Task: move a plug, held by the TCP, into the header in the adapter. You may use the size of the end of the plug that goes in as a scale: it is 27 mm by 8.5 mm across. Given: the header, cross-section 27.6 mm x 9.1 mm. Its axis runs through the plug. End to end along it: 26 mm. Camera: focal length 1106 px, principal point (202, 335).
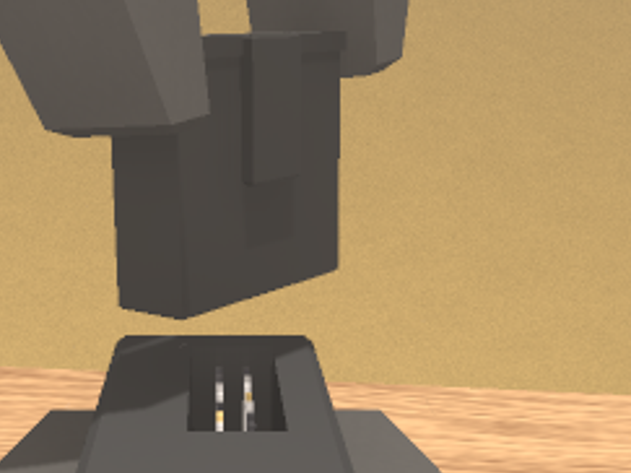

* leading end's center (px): (235, 288)
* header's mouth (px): (234, 384)
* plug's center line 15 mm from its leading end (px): (233, 147)
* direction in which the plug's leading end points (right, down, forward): [0.02, 0.96, 0.27]
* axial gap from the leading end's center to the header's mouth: 8 mm
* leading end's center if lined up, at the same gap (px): (234, 305)
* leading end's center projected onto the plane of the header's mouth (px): (234, 362)
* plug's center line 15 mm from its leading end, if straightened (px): (235, 146)

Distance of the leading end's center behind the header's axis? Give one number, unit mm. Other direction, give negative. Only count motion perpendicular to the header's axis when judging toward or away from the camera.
8

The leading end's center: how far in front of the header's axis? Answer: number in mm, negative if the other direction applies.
-8

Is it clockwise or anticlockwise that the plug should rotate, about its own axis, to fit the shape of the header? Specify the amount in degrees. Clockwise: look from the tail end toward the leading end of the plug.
39.2° anticlockwise

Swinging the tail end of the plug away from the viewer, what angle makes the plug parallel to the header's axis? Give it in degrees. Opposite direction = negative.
0.4

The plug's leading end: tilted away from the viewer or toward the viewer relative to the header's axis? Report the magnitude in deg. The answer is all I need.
0.4° away
